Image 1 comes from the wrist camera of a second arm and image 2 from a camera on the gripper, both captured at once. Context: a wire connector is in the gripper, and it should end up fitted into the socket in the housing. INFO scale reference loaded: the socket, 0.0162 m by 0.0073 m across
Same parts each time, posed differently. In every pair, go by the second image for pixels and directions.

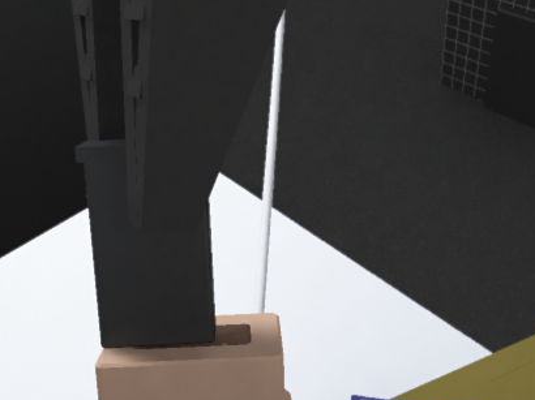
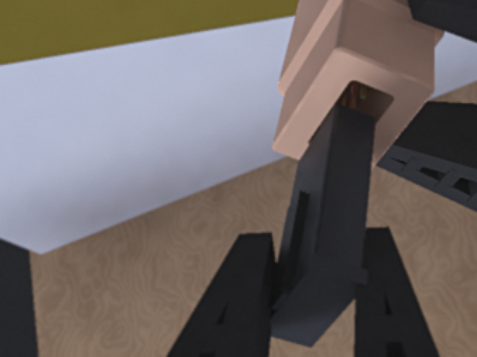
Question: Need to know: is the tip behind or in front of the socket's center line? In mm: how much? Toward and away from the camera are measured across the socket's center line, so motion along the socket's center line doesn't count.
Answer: behind, 4.4 mm

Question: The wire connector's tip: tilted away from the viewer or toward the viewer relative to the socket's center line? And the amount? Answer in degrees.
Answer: 0 deg

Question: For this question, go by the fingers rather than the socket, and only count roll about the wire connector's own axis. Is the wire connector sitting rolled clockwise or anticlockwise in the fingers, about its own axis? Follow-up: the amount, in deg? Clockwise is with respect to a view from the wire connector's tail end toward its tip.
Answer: clockwise, 27 deg
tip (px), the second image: (336, 140)
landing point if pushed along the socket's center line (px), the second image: (336, 139)
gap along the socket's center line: 0.1 mm

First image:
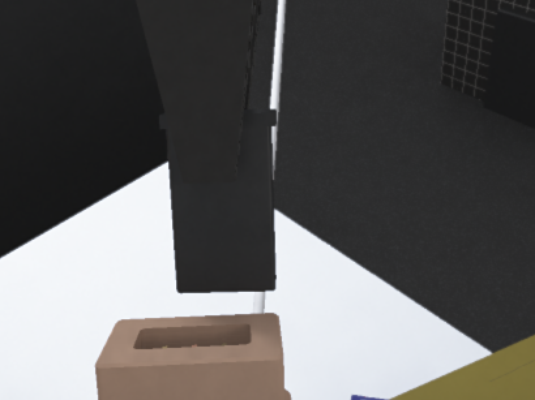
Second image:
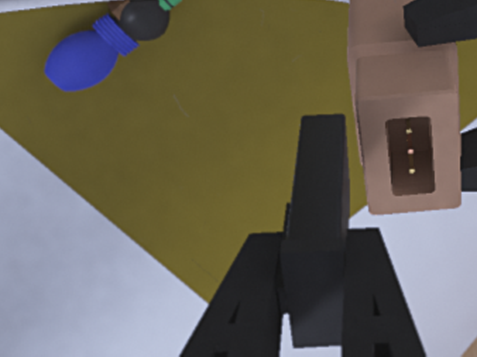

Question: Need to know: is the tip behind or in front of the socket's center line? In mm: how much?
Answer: in front, 3.4 mm

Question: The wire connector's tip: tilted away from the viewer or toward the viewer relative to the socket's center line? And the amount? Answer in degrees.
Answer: 0 deg

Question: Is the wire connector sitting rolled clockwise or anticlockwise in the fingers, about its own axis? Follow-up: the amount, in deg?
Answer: 0 deg
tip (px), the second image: (326, 153)
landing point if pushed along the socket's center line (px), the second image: (327, 142)
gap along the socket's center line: 2.7 mm
